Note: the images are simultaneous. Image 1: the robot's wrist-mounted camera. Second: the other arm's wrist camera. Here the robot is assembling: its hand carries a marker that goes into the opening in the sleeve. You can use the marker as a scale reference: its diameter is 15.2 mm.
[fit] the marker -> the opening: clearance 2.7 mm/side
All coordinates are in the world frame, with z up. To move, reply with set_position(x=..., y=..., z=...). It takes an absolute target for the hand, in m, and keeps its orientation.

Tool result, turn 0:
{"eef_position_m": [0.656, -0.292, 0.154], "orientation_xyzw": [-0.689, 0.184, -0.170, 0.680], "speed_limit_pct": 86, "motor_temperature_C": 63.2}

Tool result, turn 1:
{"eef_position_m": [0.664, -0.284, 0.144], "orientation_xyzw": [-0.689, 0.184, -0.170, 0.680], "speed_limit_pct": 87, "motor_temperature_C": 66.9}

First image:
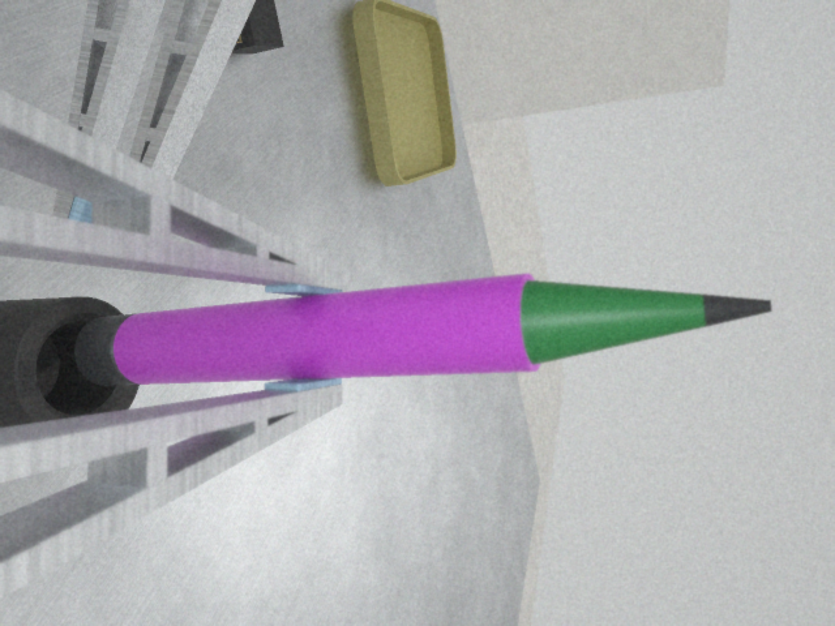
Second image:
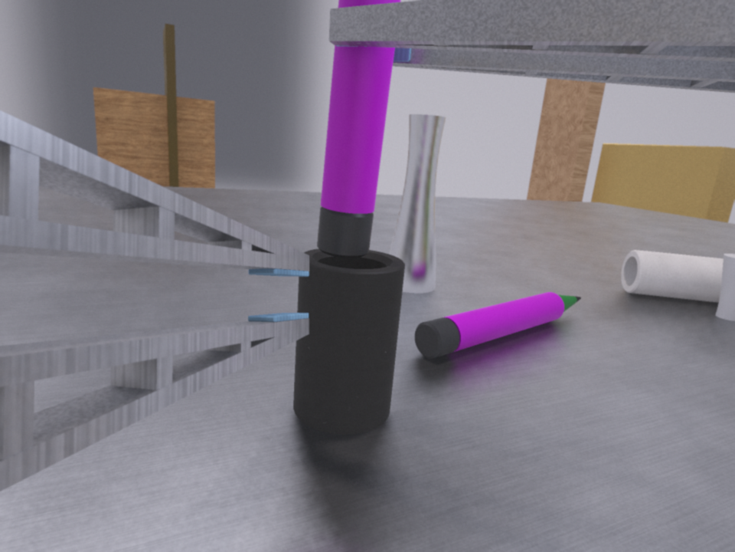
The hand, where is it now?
[0.664, -0.284, 0.144]
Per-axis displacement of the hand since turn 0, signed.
[0.008, 0.008, -0.010]
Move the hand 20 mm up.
set_position(x=0.664, y=-0.284, z=0.164)
